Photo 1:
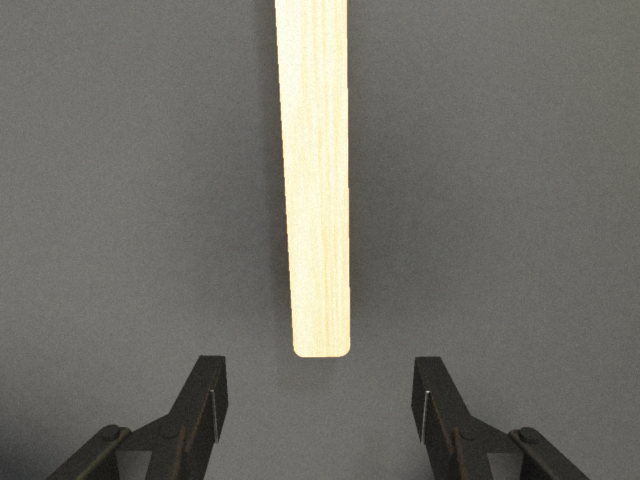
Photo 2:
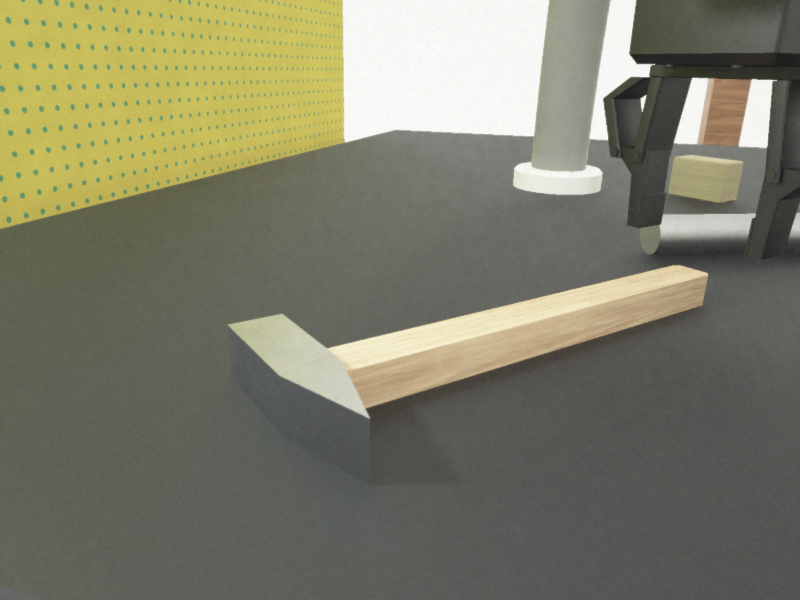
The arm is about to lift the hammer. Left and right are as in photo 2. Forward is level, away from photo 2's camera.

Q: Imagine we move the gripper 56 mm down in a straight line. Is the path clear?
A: No.
